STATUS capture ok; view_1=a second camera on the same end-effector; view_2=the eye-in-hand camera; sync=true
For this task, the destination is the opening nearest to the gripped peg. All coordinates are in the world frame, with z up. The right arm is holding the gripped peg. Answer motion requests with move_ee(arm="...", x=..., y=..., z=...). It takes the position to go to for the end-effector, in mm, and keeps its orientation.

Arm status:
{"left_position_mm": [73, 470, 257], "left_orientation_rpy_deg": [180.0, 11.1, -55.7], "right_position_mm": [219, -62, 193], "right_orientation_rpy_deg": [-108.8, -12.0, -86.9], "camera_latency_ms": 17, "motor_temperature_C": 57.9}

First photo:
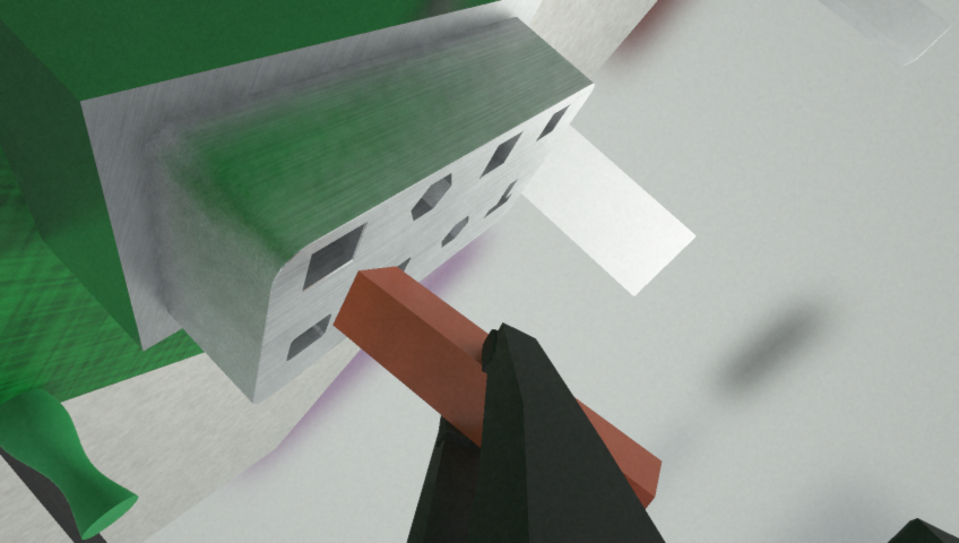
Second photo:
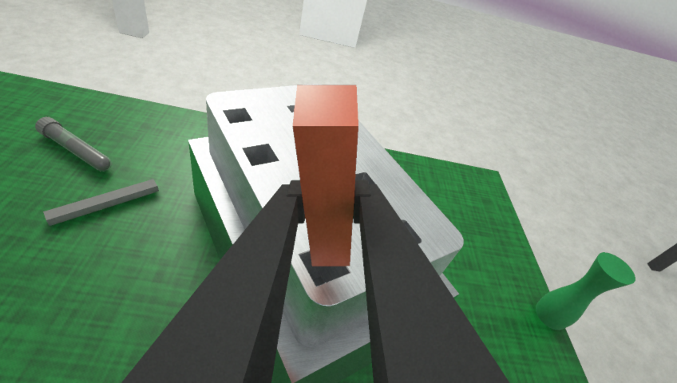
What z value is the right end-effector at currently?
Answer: 193
